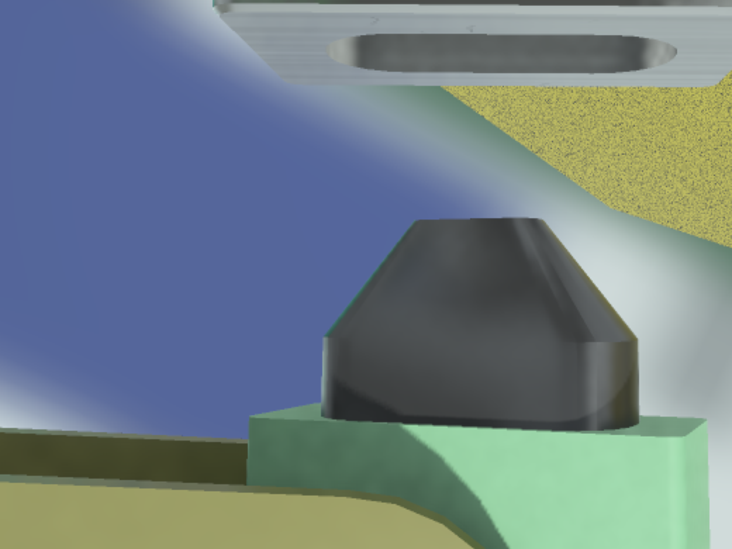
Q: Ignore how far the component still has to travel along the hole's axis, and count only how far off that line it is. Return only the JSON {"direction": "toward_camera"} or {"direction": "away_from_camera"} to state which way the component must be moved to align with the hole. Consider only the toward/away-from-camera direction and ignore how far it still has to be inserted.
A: {"direction": "away_from_camera"}
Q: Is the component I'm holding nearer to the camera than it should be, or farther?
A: It's nearer than it should be.
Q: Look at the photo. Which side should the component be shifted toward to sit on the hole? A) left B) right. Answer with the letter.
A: B
